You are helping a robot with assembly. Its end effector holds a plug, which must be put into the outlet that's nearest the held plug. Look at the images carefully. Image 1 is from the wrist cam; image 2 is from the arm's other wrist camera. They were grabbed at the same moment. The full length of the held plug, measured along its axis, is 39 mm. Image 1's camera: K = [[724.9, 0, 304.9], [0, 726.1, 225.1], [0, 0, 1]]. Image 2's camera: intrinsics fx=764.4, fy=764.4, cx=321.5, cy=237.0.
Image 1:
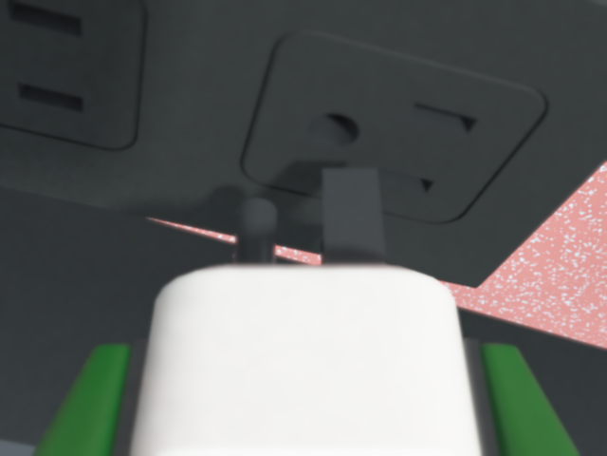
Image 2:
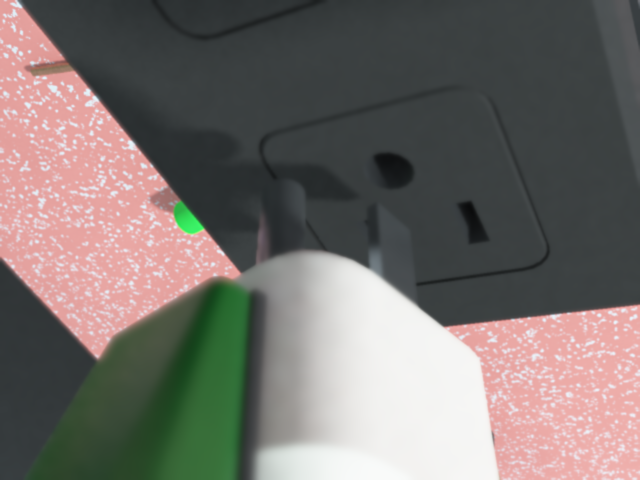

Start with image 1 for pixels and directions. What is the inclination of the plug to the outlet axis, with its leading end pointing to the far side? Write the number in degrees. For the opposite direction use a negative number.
9

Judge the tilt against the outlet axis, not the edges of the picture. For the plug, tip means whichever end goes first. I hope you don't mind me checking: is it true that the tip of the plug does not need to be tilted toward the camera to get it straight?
No

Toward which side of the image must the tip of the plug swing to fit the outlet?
Right

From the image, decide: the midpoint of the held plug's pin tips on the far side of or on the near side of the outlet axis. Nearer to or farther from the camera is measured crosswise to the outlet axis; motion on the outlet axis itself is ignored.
far side

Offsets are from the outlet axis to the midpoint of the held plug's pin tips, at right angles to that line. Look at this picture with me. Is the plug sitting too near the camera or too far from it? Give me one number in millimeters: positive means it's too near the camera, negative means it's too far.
-5.8 mm

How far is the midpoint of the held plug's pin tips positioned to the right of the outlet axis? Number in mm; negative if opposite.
-8.4

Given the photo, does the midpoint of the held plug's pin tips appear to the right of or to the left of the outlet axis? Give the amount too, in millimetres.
8.4 mm left

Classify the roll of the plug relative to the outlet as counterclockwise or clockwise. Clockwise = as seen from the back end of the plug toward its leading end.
counterclockwise

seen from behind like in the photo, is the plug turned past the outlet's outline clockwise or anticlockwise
anticlockwise
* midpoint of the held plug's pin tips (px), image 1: (305, 208)
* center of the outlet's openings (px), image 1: (381, 142)
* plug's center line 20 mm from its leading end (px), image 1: (305, 349)
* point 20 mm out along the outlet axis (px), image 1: (372, 289)
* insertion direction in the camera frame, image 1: [0.10, -0.84, 0.54]
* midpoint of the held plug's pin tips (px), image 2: (318, 218)
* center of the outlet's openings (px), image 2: (407, 204)
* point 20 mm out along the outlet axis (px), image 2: (385, 340)
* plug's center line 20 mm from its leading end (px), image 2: (317, 366)
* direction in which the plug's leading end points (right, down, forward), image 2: [0.00, -0.75, 0.67]
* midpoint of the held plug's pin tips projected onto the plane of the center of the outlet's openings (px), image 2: (328, 178)
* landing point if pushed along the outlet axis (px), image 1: (310, 165)

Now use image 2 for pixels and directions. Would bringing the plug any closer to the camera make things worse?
Yes

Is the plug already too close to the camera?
Yes
